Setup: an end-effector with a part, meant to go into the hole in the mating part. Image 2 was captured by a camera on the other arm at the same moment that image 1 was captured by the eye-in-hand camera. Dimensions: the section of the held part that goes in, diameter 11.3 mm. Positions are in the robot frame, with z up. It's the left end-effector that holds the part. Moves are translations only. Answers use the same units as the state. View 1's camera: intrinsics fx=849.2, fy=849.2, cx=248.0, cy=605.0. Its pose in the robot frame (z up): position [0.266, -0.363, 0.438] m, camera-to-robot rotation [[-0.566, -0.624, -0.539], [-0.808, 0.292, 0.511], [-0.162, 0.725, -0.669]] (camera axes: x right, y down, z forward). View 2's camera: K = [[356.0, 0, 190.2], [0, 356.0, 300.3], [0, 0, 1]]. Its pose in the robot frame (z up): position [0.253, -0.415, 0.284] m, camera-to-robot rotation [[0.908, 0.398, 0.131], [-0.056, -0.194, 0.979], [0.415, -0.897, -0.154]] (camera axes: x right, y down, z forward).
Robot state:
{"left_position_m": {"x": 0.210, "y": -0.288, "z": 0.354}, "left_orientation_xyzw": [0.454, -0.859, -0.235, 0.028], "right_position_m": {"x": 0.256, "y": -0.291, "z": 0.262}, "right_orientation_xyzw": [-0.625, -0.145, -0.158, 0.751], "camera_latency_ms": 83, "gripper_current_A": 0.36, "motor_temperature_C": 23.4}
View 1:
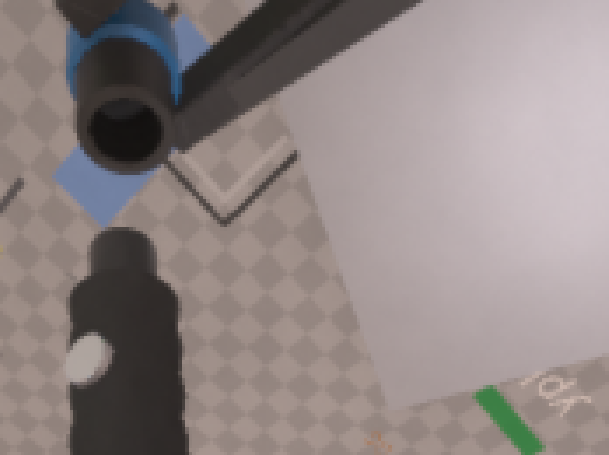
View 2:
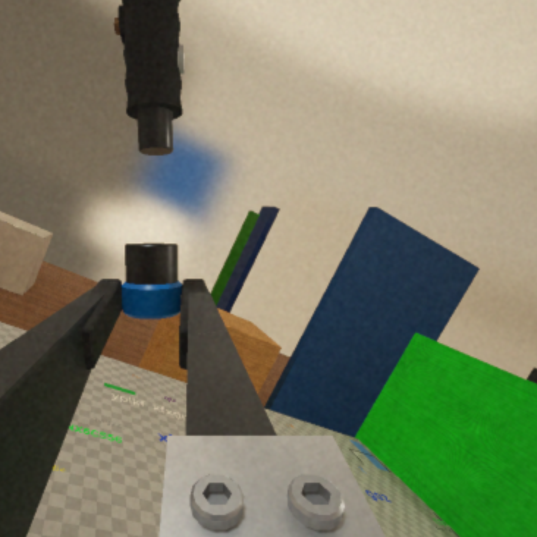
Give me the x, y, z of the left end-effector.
{"x": 0.210, "y": -0.288, "z": 0.354}
